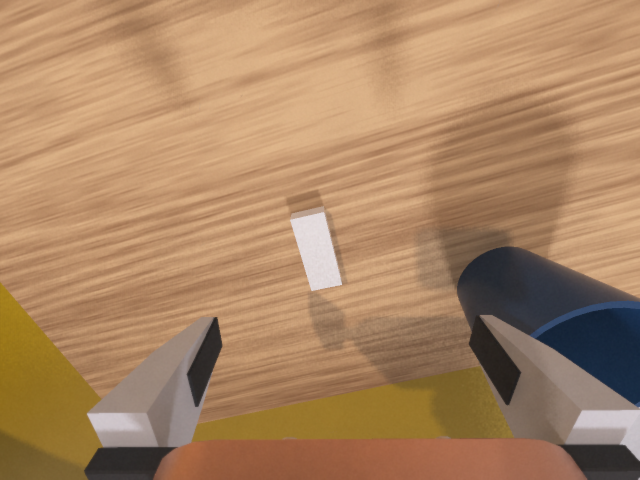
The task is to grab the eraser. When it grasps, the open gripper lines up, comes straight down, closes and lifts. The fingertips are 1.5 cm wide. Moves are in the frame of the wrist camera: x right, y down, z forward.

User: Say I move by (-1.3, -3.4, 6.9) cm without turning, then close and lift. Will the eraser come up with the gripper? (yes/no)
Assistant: yes
